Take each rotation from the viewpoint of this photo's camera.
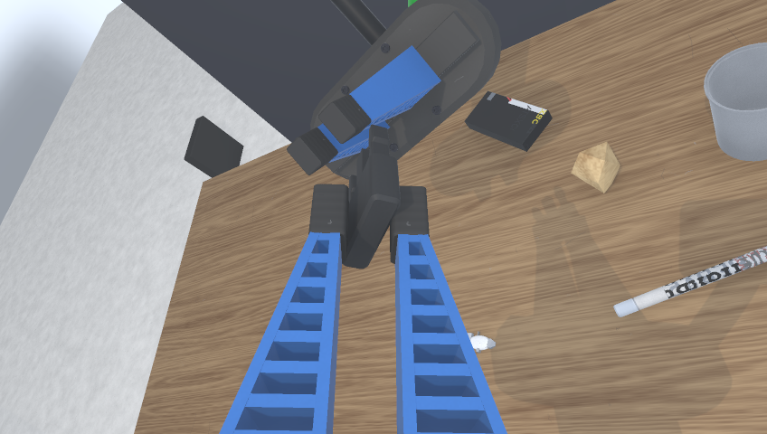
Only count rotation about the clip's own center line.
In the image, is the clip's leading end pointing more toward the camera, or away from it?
Away

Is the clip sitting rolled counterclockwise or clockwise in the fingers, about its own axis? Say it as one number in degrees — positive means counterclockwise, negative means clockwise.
-17
